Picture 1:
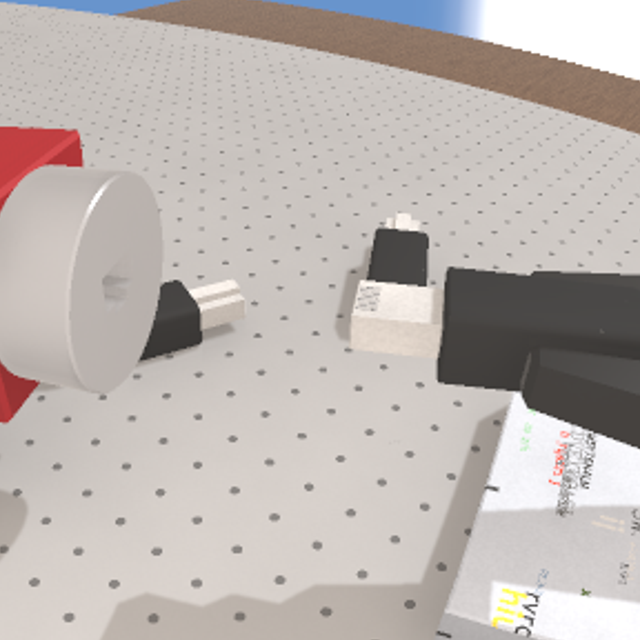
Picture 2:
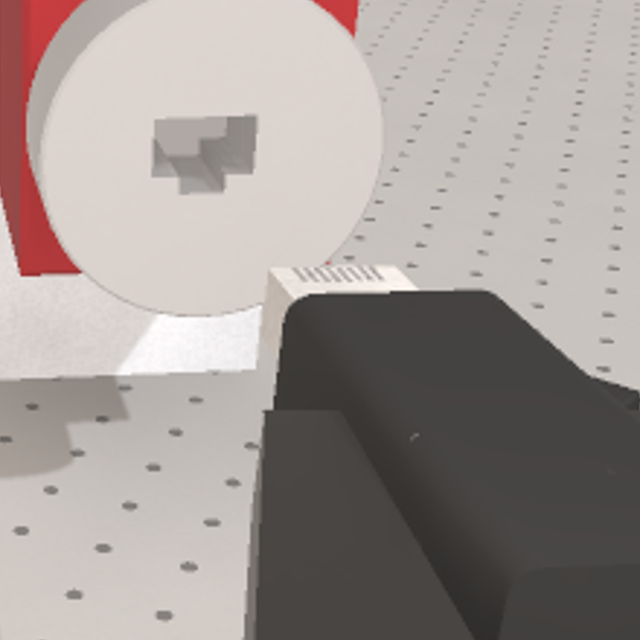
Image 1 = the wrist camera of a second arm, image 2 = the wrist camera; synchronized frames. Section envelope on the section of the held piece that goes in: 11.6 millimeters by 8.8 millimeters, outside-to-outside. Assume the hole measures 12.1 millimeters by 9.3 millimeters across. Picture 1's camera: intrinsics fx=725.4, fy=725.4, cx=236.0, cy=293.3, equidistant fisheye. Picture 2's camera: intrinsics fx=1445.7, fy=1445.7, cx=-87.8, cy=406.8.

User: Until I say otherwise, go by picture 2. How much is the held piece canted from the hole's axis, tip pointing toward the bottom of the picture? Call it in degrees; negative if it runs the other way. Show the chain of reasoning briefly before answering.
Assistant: Tip at (326, 299)
50 mm back along its center line: (583, 601)
If it were straight, that would be at (556, 618)
The difference has a component of 16.2 px toward the top of the picture
At about 13.86 px/mm, that's 16.2 / 13.86 = 1.2 mm
Its back end leans asin(1.2 / 50) = 1° that way, so its tip points toward the bottom of the picture
Answer: 1

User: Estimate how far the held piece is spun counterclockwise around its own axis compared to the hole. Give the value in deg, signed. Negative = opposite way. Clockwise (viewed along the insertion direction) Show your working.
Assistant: Across its tip, its midline runs from (264, 301) to (387, 298)
Matched to the hole, that would run from (264, 302) to (388, 296)
So it's rolled about 2° clockwise
Answer: -2

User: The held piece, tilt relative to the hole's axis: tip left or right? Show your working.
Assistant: Tip at (326, 299)
50 mm back along its center line: (583, 601)
If it were straight, that would be at (556, 618)
The difference has a component of 23.2 px right
At about 16.11 px/mm, that's 23.2 / 16.11 = 1.4 mm
Its back end leans asin(1.4 / 50) = 2° that way, so its tip points left
Answer: left

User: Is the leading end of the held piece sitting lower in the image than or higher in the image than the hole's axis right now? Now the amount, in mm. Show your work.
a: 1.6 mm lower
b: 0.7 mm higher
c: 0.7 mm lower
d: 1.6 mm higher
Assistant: Tip at (326, 299), hole at (204, 146)
Gap along the axis ≈ 42.2 mm
Pushed straight in, it lands at (225, 159)
Its miss has a component of 13.2 px toward the bottom of the picture
Scale that way ≈ 8.26 px/mm
Offset = 13.2 / 8.26 = 1.6 mm
Answer: a
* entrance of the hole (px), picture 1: (118, 279)
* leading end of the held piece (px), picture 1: (354, 313)
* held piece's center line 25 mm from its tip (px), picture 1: (499, 329)
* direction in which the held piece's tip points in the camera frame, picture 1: [-0.97, -0.10, 0.24]
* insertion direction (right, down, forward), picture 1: [-0.96, -0.14, 0.25]
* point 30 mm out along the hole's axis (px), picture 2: (267, 236)
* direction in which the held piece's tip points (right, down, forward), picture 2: [-0.06, -0.44, 0.90]
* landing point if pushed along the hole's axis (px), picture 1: (125, 280)

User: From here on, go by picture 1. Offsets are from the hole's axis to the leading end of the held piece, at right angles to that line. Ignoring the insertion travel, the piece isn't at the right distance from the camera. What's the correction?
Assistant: Bring it closer to the camera.

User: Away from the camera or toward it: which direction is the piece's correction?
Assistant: Toward the camera.
